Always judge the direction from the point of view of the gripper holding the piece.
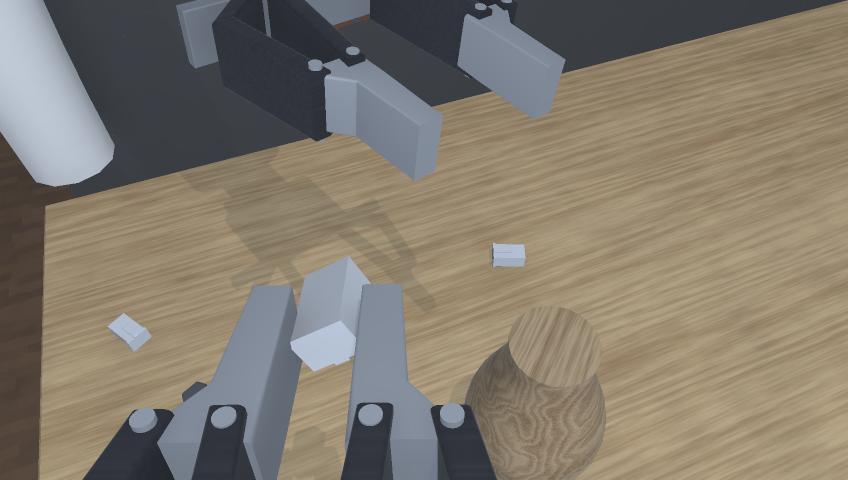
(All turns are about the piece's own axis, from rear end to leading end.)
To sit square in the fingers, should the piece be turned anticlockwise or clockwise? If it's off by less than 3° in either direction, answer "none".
Clockwise

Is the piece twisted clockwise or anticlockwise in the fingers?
Anticlockwise

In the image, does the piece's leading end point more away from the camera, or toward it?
Away
